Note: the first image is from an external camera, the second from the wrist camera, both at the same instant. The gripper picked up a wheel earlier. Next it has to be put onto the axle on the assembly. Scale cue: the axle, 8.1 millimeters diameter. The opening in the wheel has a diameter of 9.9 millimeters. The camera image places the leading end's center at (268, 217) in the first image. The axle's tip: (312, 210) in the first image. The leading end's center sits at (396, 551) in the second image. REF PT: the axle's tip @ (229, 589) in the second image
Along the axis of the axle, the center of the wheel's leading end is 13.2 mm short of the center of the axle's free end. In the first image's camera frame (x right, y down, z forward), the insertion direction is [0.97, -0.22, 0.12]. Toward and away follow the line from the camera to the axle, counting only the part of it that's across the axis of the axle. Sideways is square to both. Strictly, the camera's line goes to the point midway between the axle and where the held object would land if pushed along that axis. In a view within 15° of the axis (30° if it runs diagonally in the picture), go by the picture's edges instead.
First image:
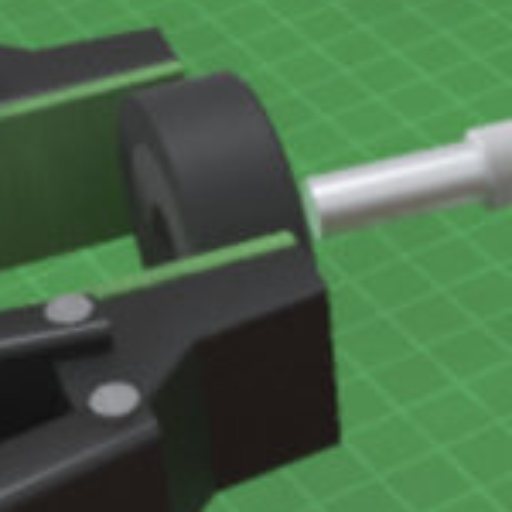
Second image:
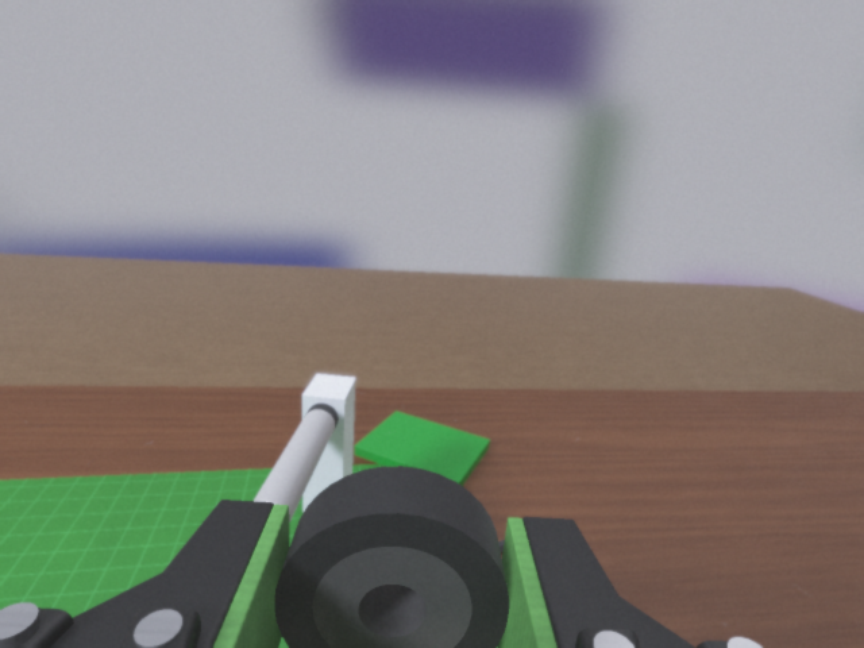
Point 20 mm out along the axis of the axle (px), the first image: (160, 246)
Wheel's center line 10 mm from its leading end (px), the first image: (182, 241)
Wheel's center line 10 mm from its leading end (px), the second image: (393, 600)
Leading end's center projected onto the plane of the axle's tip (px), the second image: (405, 500)
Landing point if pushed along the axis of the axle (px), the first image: (383, 190)

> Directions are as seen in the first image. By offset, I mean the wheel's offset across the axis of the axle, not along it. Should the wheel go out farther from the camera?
Yes

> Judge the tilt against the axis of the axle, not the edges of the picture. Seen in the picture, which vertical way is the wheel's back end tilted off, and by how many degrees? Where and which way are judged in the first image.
Down, 2°

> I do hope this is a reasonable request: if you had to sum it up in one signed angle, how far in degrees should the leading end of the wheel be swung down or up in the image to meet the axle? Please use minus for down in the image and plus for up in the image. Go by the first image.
-2°

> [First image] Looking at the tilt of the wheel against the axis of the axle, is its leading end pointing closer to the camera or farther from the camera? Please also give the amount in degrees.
4 degrees farther

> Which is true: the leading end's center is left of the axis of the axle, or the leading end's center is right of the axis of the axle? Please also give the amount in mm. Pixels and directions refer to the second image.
26.3 mm right

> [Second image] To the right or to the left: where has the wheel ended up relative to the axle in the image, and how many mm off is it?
To the right, 26.3 mm
